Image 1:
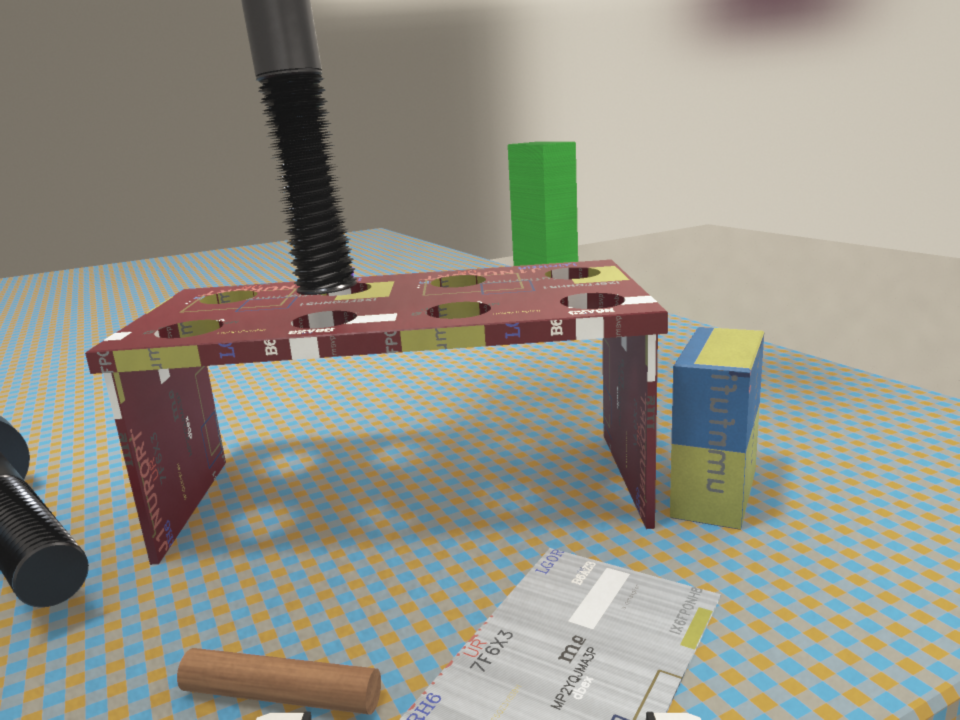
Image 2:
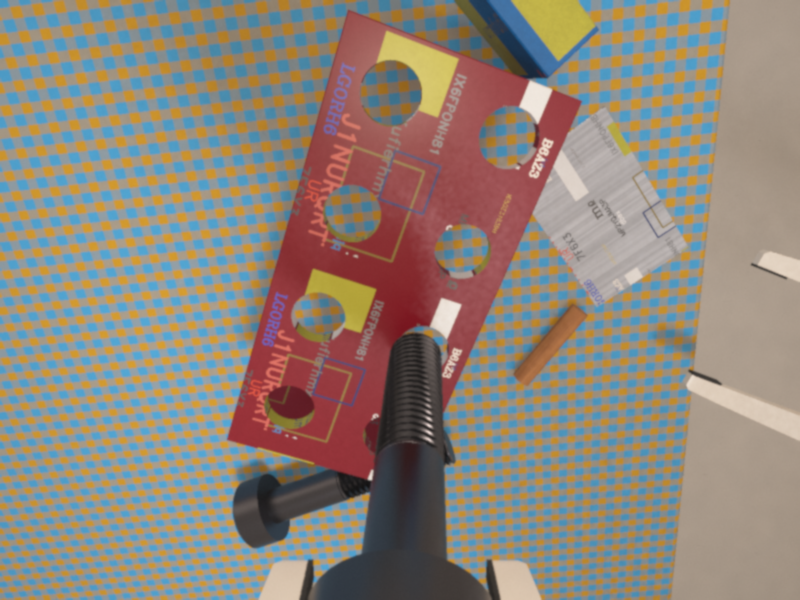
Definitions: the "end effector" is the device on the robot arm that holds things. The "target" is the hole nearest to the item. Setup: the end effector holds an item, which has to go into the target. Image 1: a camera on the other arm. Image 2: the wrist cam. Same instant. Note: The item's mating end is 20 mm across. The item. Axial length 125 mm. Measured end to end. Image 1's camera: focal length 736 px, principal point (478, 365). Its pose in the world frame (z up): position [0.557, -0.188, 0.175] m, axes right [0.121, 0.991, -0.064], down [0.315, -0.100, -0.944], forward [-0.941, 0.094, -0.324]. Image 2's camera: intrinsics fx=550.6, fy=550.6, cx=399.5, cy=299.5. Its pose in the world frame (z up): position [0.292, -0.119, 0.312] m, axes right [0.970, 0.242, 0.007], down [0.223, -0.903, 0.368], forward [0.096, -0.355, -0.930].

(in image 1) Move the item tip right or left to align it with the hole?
left
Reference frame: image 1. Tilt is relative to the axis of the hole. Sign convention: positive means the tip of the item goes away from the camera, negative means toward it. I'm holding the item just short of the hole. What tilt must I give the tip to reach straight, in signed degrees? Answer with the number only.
3
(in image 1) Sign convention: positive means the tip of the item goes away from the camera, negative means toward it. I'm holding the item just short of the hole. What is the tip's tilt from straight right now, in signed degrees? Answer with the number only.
-3
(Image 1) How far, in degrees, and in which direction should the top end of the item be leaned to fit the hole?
2° to the right
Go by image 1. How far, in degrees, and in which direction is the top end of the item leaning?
2° to the left
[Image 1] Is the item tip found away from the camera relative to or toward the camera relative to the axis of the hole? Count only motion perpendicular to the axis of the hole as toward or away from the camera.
away
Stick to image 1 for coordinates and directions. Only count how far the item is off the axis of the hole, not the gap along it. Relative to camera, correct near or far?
Near
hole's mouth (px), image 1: (324, 319)
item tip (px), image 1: (327, 288)
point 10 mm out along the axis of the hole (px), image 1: (320, 288)
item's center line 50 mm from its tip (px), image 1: (298, 125)
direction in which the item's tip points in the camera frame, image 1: [0.12, 0.95, 0.28]
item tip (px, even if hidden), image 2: (415, 354)
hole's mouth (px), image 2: (422, 350)
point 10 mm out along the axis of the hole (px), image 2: (423, 362)
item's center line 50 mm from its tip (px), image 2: (410, 436)
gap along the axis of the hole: 8.9 mm
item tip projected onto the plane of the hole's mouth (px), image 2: (414, 344)
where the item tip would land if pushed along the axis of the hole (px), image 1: (330, 315)
